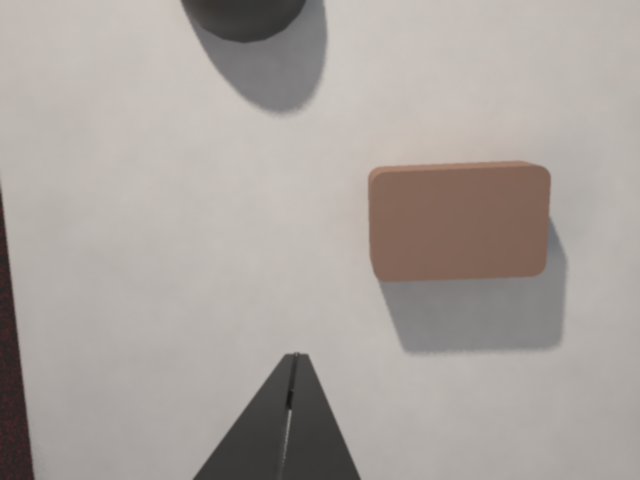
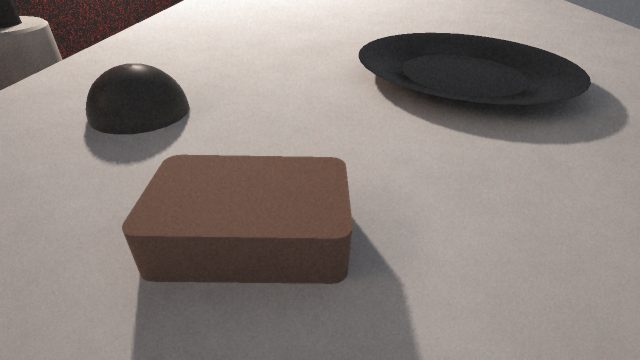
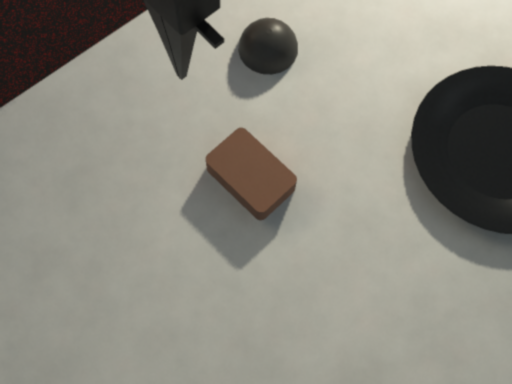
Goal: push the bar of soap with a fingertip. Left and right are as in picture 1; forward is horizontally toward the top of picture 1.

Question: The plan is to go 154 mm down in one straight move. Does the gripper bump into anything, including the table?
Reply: Yes.
